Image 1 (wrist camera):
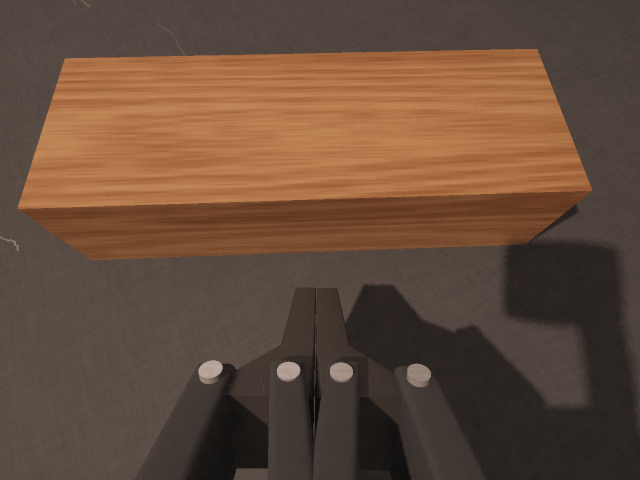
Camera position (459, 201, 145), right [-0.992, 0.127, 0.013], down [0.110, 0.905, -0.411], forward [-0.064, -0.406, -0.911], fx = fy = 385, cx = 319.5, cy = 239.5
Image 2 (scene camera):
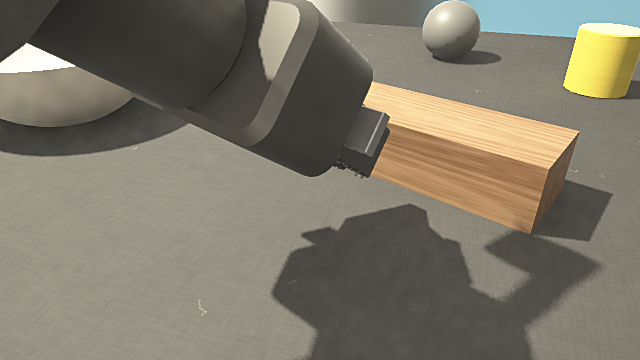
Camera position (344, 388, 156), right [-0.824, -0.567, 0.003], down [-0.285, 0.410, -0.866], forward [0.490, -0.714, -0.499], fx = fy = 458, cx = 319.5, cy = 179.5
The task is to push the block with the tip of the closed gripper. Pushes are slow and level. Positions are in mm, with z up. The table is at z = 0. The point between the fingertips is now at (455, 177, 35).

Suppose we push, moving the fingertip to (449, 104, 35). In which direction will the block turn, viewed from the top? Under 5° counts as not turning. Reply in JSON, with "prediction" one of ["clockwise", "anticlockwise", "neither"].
{"prediction": "neither"}

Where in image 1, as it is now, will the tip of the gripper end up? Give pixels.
(308, 121)

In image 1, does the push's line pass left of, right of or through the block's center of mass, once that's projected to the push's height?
Through it
